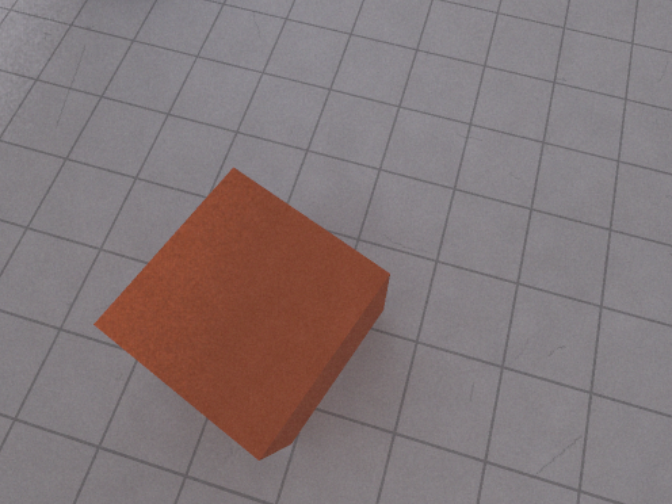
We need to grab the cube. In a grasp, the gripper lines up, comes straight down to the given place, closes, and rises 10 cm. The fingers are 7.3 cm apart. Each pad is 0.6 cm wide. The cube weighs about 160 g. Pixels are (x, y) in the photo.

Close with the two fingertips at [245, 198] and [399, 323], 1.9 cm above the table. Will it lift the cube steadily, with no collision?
Yes.
